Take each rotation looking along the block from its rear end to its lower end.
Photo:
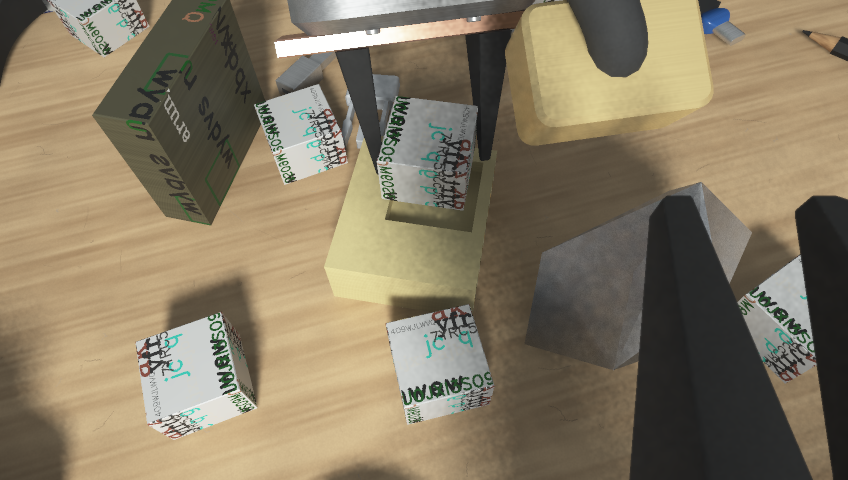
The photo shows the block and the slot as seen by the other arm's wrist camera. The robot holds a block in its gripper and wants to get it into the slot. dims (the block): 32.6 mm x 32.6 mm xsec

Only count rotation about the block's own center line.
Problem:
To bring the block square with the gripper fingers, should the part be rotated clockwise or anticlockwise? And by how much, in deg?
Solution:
Anticlockwise, 19°
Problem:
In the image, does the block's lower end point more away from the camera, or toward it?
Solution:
Away
